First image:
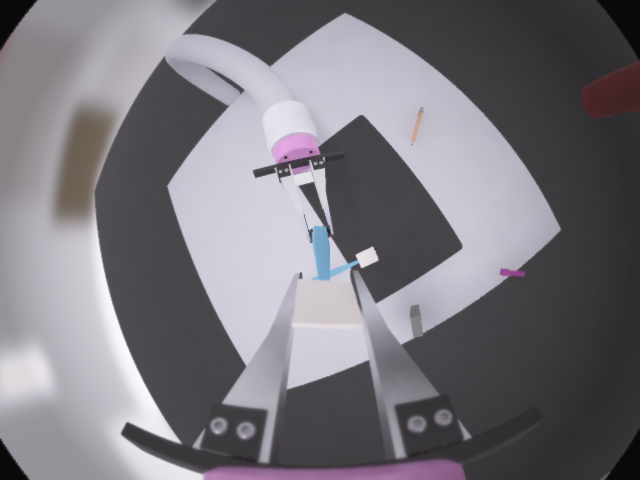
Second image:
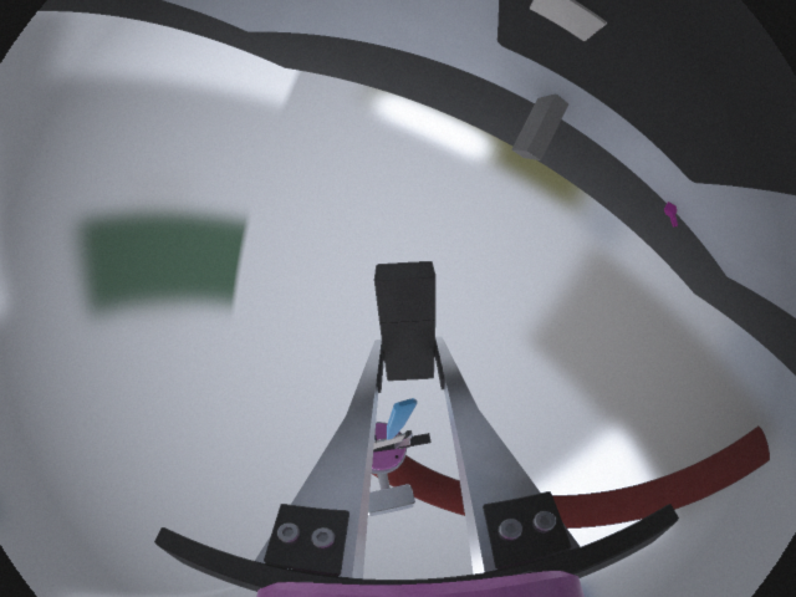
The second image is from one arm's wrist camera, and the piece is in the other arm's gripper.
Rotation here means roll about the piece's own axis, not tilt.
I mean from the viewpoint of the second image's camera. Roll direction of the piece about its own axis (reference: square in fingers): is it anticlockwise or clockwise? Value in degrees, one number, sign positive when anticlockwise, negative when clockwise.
7.2
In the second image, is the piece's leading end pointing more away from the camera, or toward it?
Toward
